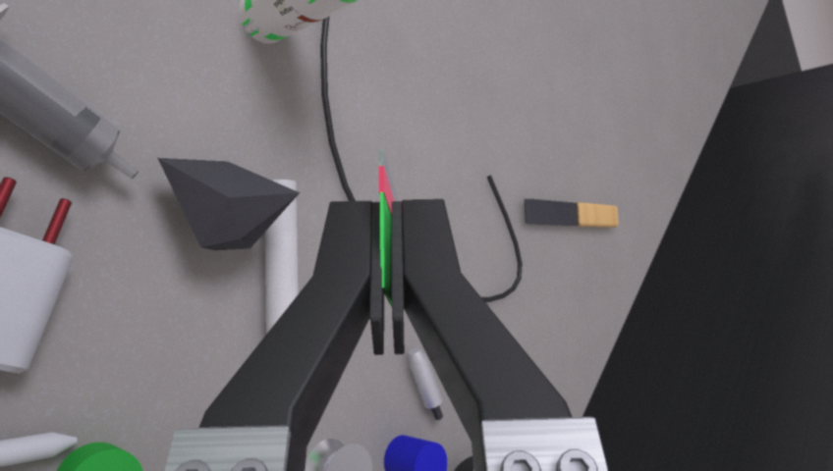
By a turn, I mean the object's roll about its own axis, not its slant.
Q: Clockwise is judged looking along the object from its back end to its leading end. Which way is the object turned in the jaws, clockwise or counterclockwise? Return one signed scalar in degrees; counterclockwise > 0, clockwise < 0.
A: 6

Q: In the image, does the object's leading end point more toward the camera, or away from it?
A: away
